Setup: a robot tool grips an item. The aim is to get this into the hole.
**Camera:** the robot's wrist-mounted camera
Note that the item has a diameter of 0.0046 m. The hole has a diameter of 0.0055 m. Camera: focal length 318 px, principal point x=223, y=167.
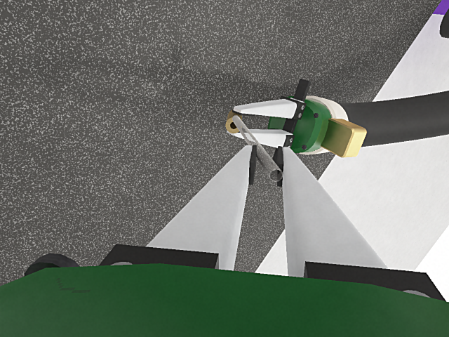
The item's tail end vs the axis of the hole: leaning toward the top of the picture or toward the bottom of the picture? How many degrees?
Up, 1°
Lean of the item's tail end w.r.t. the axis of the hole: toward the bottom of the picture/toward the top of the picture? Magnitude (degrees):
Up, 1°
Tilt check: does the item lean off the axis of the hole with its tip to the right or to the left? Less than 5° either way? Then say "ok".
Left
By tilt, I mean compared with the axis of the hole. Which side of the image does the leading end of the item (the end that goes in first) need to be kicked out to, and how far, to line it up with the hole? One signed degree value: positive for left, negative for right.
-9°
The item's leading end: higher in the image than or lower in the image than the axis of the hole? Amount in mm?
Higher, 11.0 mm
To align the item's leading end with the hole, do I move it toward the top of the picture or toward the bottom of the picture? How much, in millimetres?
Down, 11.0 mm
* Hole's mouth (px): x=233, y=125
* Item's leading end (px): x=235, y=118
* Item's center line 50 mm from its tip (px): x=249, y=137
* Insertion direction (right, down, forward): [0.06, -0.34, 0.94]
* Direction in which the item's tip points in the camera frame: [-0.09, -0.33, 0.94]
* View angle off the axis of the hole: 13°
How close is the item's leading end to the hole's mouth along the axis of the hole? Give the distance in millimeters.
Unclear from nearly end-on: about 15 to 40 mm. A look from the side would help.
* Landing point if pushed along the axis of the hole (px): x=236, y=110
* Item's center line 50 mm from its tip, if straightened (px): x=233, y=138
